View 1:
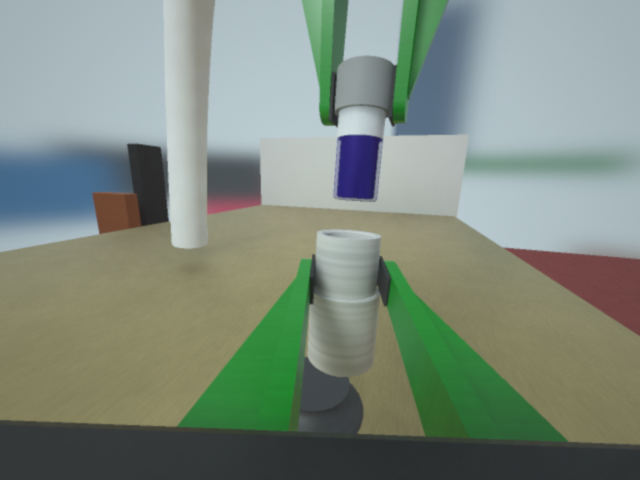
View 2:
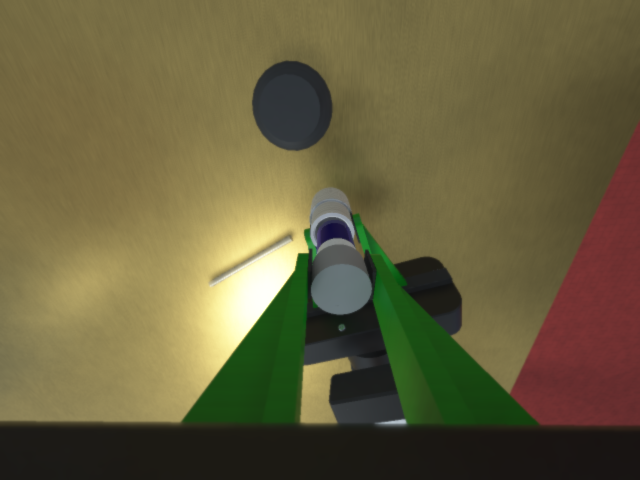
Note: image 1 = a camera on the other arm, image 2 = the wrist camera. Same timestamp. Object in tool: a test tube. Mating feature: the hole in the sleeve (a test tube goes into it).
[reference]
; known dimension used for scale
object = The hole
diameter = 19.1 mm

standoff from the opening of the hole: 12.7 mm
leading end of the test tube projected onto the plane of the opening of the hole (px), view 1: (352, 232)
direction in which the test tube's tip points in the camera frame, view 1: [-0.06, 0.98, 0.17]
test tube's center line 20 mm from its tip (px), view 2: (336, 253)
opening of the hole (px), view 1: (348, 234)
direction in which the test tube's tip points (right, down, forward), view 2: [0.00, -0.42, 0.91]
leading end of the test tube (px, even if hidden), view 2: (334, 235)
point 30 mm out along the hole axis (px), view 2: (334, 260)
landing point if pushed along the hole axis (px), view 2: (333, 225)

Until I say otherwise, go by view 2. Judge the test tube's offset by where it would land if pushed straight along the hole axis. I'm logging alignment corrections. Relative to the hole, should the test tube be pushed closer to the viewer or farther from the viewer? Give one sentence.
It should be pushed farther from the viewer.

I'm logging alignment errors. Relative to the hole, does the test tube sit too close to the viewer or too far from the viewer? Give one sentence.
It sits too close to the viewer.
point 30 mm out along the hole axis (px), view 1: (354, 152)
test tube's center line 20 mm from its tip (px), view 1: (359, 147)
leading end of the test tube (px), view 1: (354, 200)
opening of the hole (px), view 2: (332, 233)

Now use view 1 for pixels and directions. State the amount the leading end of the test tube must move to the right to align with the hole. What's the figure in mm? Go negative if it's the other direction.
-1.4

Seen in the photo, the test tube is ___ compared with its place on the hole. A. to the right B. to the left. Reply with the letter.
A
